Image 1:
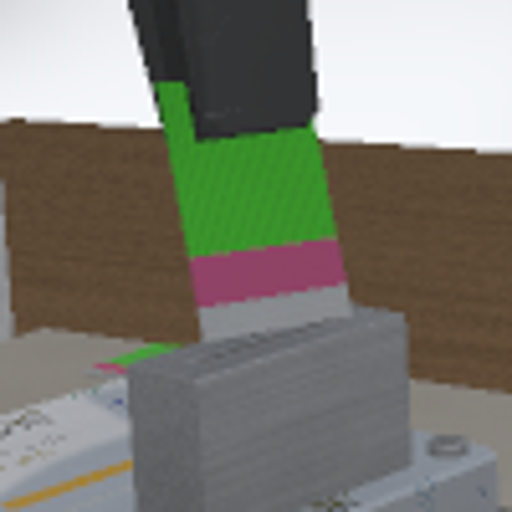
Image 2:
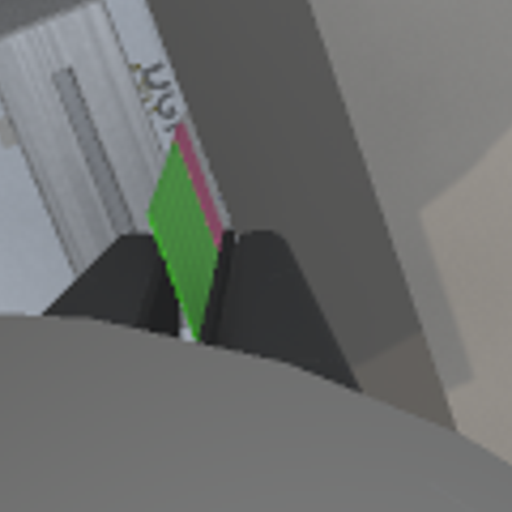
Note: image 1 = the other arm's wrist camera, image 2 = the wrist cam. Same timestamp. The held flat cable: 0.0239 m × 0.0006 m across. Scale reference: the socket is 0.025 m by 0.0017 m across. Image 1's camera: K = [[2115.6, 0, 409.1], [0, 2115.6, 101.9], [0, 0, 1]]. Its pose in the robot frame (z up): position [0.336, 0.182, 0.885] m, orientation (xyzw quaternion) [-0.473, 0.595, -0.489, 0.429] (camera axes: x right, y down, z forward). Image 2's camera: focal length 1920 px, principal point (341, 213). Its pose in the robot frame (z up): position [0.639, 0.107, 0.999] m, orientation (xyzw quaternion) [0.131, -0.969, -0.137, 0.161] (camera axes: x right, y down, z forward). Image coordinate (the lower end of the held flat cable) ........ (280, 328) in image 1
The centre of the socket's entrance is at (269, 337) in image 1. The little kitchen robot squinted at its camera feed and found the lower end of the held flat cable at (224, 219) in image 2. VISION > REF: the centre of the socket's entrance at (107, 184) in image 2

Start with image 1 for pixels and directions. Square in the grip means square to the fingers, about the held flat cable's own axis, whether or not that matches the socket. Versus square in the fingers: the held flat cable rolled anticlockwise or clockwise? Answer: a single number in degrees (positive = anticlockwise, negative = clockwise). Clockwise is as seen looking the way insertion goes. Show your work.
Across its leading end, its midline runs from (207, 342) to (348, 316)
Square in the fingers, that would run from (193, 345) to (364, 312)
So it's rolled about 17° anticlockwise
So: 17
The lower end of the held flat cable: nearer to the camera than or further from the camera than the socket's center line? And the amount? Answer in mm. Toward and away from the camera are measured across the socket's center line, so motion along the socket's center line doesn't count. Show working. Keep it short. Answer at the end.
Image 1: leading end at (280, 328), socket at (269, 337)
Image 2: leading end at (224, 219), socket at (107, 184)
Let g be the gap along the axis, d the offset away from image 1's camera, and s the offset to the right in image 1
s ≈ 1.4 mm
In image 1 it looks 0.9 mm out along the axis: 0.97 g + 0.26 d = 0.9
In image 2 it looks 8.8 mm out along the axis: 0.34 g - 0.72 d - 0.61 s = 8.8
Solving: g = 4.0 mm, d = -11.5 mm
So: 11.5 mm nearer
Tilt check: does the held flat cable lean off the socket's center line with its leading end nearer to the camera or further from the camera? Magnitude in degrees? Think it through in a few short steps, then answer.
If it were straight, the held flat cable would be seen about 75° from end-on
It's seen about 91° from end-on
Its back end leans 91 - 75 = 16° further from the camera, so its leading end points nearer to the camera
So: 16° nearer
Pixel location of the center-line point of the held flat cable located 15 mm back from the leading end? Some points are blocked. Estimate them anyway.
(257, 206)
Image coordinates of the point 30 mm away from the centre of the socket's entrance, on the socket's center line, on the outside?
(255, 102)
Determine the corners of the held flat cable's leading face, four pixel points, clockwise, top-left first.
(206, 342), (209, 341), (350, 316), (347, 316)
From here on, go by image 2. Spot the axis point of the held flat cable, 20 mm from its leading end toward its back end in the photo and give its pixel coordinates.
(207, 292)
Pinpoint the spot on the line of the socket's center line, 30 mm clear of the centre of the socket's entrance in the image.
(165, 286)
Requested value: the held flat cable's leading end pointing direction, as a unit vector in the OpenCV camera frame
[0.02, -0.33, 0.95]
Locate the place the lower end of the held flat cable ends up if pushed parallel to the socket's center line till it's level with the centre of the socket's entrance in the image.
(216, 207)
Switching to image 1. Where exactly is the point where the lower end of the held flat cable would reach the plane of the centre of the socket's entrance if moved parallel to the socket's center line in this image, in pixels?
(282, 361)
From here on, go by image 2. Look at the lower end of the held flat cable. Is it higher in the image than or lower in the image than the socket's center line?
lower
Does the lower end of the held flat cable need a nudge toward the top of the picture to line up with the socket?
yes
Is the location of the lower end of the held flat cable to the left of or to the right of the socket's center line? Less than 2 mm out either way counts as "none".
right
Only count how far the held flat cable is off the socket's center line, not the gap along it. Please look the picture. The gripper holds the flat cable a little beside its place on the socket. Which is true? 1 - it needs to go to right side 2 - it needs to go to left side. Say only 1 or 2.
2
